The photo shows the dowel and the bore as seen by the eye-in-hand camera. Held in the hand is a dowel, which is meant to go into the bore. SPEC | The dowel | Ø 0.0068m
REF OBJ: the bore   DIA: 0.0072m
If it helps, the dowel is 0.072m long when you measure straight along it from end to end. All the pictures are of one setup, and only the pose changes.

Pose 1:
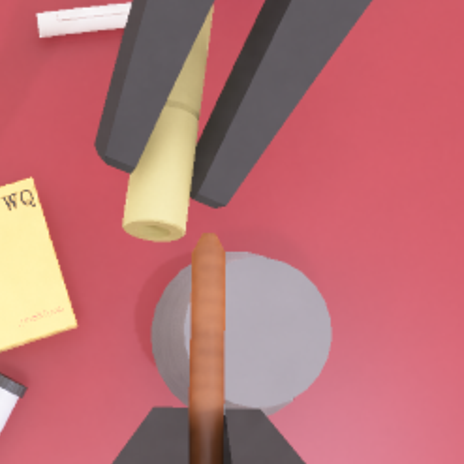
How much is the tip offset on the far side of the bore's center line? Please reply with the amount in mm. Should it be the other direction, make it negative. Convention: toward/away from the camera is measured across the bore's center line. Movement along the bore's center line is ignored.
-4.7

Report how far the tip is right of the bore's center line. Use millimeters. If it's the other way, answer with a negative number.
11.4
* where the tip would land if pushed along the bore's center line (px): (209, 230)

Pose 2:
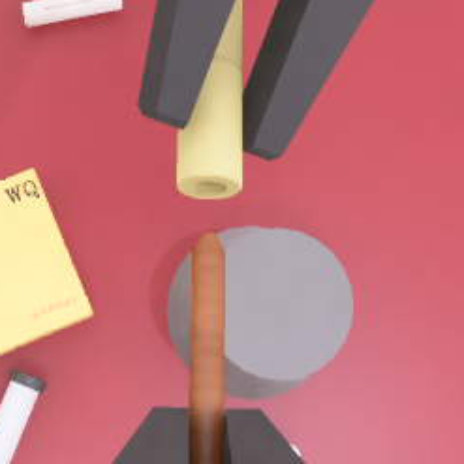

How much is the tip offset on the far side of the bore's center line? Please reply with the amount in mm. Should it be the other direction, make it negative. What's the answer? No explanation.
4.5

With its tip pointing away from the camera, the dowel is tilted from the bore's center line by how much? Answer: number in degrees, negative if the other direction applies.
0

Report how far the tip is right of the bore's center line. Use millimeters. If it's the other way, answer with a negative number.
0.1
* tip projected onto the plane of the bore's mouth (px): (209, 196)

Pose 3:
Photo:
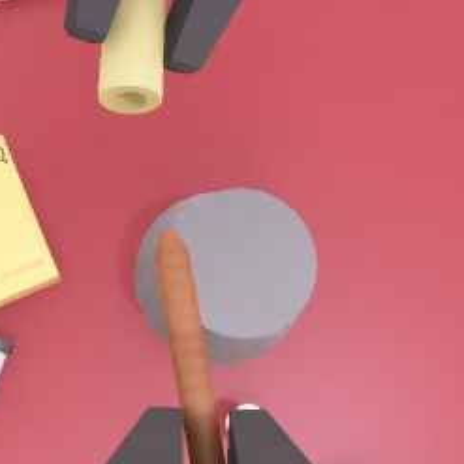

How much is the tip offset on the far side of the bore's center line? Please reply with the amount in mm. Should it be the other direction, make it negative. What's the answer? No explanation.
2.4

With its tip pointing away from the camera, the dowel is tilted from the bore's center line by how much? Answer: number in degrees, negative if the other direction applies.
-5

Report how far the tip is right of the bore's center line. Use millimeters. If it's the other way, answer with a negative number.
8.8
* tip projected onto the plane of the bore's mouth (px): (171, 107)

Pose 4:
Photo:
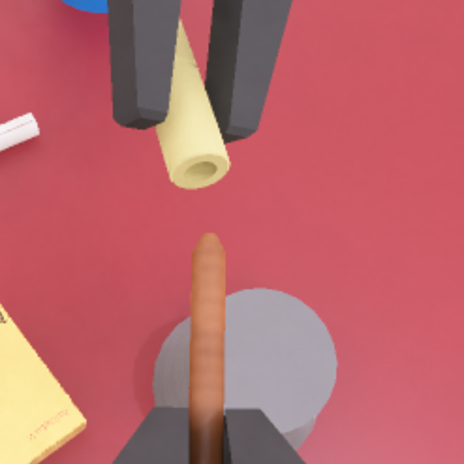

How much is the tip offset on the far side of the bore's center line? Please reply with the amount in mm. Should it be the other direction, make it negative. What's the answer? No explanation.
-0.9

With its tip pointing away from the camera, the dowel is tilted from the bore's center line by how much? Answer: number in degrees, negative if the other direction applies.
-9

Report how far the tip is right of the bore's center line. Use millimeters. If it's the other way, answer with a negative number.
-2.1
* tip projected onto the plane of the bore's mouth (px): (190, 172)

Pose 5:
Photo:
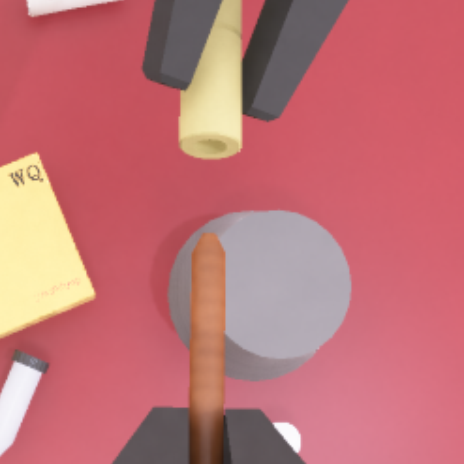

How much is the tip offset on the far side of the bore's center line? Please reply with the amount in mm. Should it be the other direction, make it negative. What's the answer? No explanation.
0.0

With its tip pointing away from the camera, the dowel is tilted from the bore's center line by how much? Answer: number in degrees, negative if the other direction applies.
0

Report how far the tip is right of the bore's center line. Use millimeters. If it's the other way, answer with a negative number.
0.0
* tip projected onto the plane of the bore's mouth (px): (210, 146)
